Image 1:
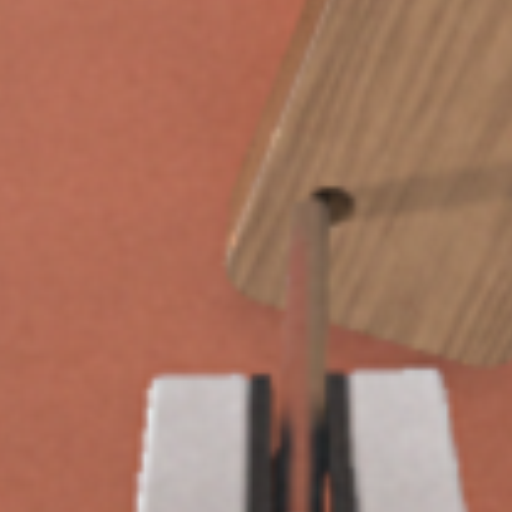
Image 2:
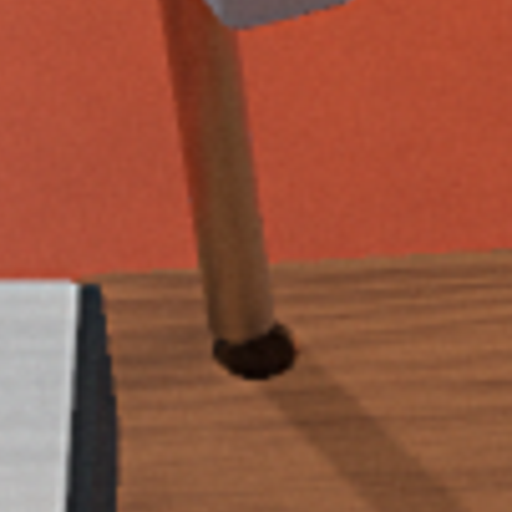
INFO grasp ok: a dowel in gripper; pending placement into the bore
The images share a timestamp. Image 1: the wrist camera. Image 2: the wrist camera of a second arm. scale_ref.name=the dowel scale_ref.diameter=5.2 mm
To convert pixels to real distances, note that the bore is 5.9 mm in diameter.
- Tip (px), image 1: (310, 214)
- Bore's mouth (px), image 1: (330, 208)
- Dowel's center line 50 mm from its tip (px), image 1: (299, 499)
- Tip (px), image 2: (241, 318)
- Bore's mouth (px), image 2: (256, 349)
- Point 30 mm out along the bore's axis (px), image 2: (243, 29)
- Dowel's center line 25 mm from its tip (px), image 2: (204, 56)
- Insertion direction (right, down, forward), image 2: [0.02, 0.72, 0.69]
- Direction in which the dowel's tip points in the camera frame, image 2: [0.08, 0.72, 0.69]
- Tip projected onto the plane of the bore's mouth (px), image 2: (241, 329)
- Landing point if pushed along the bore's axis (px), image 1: (310, 210)

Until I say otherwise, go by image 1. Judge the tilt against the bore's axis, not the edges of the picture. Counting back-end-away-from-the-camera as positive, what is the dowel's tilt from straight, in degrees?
3 degrees

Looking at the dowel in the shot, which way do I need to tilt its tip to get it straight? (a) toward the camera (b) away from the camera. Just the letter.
b

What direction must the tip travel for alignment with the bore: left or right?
Right

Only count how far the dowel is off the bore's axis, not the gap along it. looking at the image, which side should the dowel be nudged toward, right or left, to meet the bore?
right

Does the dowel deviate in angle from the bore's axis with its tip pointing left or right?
Right

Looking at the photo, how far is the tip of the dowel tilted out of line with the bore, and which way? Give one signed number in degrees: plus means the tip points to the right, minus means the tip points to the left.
2°

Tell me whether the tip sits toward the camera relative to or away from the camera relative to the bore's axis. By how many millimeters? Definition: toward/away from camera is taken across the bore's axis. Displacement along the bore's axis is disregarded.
Away, 0.1 mm
